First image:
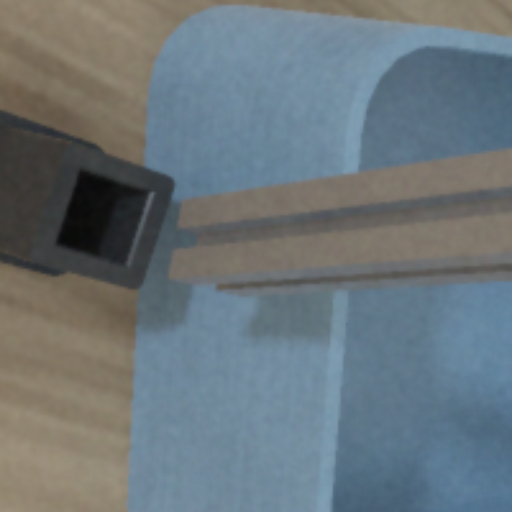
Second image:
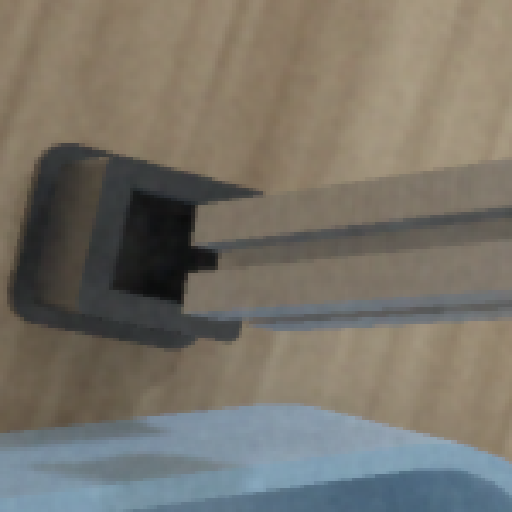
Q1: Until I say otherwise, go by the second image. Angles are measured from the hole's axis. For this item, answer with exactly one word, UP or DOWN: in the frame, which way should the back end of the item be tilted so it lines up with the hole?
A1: DOWN

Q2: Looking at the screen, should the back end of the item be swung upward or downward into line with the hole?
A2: downward

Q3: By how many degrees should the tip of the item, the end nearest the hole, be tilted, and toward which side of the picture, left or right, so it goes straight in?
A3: 13° to the right

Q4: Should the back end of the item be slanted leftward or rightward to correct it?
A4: It should be slanted leftward.

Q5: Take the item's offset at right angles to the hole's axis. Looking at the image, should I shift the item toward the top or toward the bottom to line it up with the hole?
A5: Shift it toward the top of the image.
